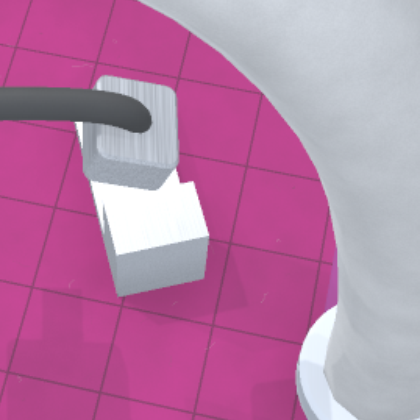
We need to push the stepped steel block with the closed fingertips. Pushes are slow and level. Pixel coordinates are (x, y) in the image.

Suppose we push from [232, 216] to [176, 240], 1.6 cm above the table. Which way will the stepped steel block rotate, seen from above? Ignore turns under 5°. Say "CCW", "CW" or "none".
CW

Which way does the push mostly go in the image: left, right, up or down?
left
